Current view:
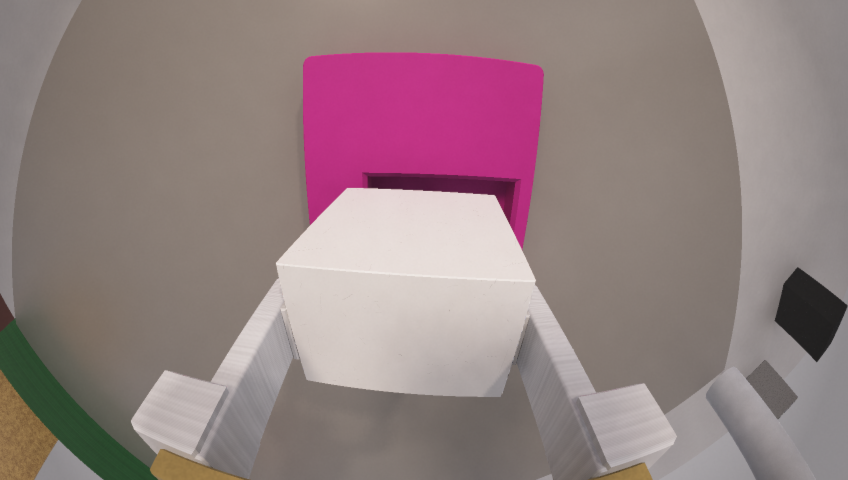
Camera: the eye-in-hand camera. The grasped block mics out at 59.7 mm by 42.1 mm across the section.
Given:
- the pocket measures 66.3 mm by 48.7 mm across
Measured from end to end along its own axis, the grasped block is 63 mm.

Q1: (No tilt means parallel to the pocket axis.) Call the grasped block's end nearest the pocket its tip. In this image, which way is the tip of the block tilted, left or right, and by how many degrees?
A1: Right, 4.6 degrees
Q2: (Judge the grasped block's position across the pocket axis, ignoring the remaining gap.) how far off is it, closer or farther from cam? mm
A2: closer, 2.3 mm
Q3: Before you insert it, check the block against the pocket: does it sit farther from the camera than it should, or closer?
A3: Closer
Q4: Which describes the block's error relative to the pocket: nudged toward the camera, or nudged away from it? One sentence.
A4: It's nudged toward the camera.
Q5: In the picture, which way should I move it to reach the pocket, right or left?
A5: right
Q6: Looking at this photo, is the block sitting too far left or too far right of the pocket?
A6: It's sitting too far left.
